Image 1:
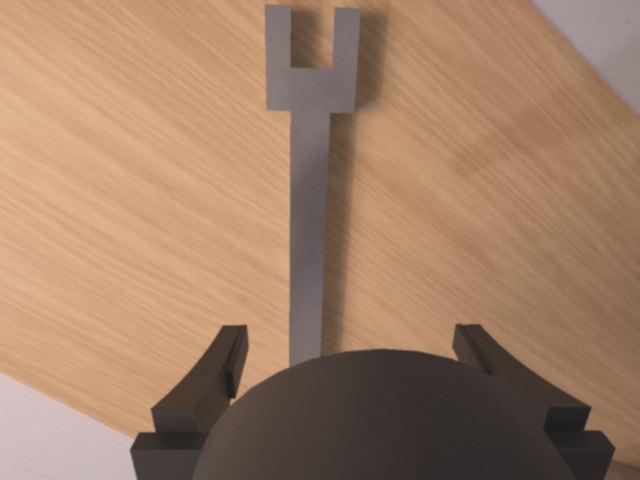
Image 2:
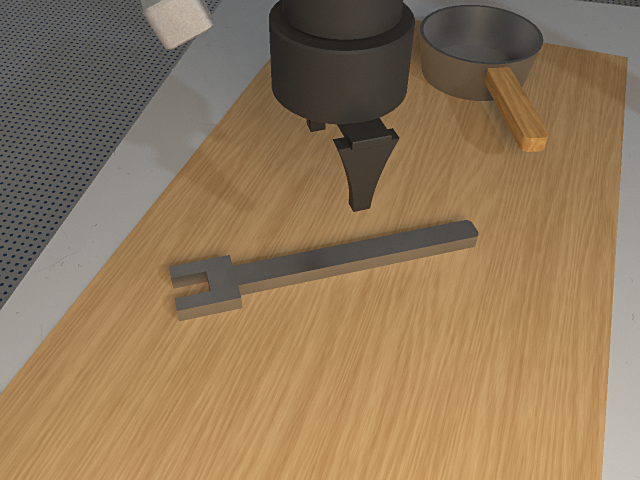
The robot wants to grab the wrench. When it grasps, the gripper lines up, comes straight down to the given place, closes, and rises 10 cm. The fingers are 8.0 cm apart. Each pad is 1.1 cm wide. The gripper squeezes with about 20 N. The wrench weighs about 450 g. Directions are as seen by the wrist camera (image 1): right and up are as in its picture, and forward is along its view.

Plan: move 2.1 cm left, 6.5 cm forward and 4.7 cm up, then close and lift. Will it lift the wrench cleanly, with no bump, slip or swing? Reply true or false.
true

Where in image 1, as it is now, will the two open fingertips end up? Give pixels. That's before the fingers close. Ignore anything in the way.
(232, 223) and (375, 223)

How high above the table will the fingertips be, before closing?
0.2 cm
